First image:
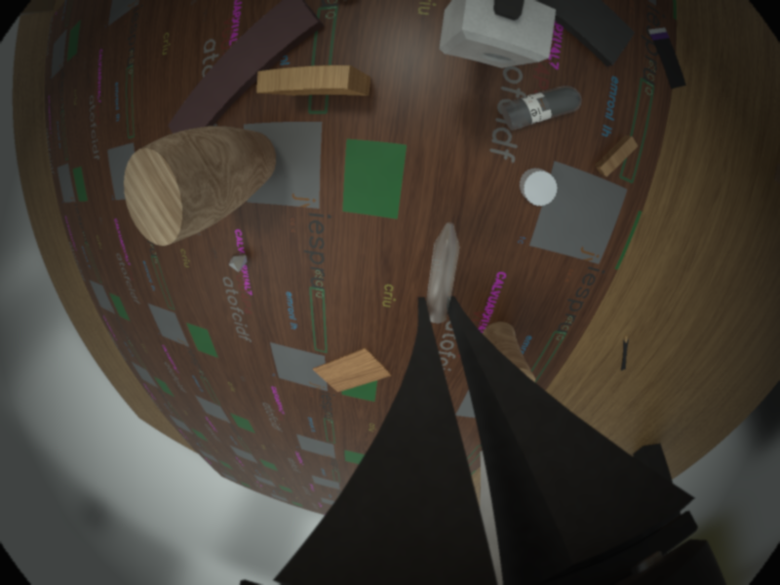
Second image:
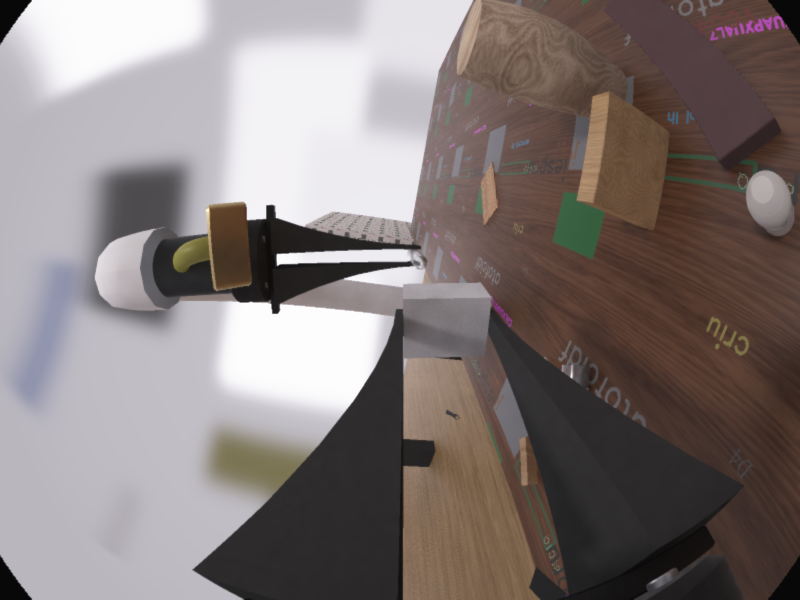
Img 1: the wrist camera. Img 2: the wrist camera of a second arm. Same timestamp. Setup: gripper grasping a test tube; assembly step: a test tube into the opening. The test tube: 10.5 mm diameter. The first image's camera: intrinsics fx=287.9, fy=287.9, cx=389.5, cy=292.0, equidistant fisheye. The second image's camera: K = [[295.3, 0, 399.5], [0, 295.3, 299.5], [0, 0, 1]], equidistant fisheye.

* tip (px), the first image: [450, 223]
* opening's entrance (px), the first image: [497, 58]
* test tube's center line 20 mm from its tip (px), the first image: [443, 268]
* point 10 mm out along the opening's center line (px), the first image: [492, 82]
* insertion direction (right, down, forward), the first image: [0.11, -0.79, -0.61]
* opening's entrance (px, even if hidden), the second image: [441, 316]
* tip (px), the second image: [423, 265]
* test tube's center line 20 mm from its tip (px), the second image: [418, 260]
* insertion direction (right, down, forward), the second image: [-0.01, 0.38, -0.92]
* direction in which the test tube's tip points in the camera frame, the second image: [0.12, 0.33, -0.93]
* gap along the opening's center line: 68 mm
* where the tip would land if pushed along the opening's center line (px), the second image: [431, 303]
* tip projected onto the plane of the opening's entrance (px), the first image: [483, 51]
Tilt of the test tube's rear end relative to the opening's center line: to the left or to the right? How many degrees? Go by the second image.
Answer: 8 deg left
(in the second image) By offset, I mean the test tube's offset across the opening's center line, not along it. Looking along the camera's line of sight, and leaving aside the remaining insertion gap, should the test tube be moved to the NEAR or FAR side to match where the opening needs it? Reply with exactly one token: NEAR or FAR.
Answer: FAR
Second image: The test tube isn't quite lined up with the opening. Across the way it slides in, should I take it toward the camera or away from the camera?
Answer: away
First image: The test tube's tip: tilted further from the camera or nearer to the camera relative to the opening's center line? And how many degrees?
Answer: 7 deg further
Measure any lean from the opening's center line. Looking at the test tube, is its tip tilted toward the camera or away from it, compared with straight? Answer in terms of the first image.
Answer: away
